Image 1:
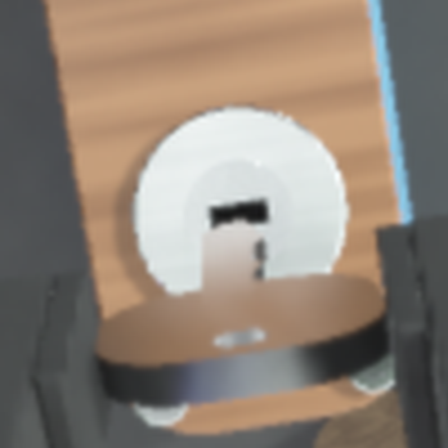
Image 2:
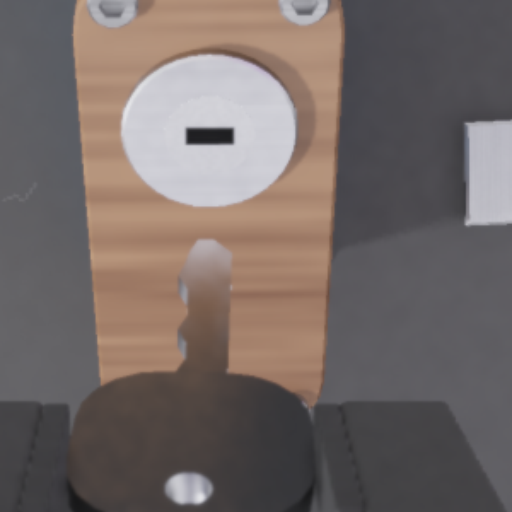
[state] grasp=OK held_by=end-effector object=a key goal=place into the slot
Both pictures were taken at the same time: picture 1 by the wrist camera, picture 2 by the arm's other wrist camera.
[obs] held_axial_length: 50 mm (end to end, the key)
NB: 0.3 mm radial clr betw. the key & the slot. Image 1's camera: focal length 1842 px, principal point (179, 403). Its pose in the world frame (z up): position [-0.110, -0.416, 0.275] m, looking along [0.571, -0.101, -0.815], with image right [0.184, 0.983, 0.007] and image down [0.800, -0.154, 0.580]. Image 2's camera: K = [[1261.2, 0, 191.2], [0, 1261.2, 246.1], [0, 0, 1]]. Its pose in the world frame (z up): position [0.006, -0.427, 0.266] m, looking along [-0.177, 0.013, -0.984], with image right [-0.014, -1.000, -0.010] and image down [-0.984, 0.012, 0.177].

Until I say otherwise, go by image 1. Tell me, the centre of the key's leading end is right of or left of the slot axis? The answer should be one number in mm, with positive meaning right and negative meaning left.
0.7
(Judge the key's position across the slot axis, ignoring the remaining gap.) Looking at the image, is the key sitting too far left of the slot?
No
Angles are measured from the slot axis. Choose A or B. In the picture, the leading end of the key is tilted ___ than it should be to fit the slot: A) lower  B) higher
B
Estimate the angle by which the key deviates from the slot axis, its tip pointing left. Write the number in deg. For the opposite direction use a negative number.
3
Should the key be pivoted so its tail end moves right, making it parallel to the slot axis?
No
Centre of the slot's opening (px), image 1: (238, 214)
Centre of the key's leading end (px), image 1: (234, 234)
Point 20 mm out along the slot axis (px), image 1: (230, 229)
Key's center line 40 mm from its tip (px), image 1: (242, 340)
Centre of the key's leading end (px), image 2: (205, 248)
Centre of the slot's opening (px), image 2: (209, 135)
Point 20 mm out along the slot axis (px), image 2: (211, 221)
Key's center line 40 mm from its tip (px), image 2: (191, 463)
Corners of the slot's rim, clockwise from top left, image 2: (184, 127), (234, 126), (234, 144), (185, 145)
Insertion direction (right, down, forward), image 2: [0.00, -0.59, 0.81]
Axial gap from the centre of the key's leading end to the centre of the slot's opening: 25.6 mm
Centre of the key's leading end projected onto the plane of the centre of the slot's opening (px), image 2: (204, 135)
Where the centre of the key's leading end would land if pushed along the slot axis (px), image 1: (245, 214)
